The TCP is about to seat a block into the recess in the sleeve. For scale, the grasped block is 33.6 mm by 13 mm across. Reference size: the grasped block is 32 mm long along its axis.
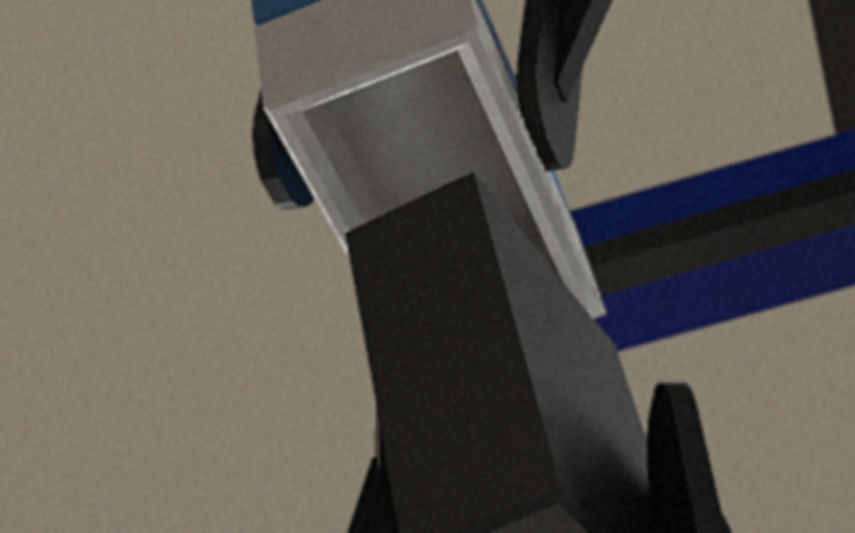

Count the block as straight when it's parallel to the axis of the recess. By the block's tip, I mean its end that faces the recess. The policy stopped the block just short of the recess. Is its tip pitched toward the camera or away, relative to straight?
Its tip is pitched toward the camera.

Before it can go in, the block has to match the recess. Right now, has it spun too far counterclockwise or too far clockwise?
counterclockwise

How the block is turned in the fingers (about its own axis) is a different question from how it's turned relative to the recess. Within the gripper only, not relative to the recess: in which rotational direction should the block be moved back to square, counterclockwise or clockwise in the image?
Clockwise

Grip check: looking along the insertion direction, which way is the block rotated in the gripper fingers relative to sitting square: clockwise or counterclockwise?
Counterclockwise

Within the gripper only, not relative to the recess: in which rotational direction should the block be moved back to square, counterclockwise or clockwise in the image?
Clockwise

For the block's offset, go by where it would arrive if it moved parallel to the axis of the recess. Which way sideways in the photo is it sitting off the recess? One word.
right

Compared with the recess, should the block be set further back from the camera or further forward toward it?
Further forward

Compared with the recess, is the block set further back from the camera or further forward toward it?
Further back

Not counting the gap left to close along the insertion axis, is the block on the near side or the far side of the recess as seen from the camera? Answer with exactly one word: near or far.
far
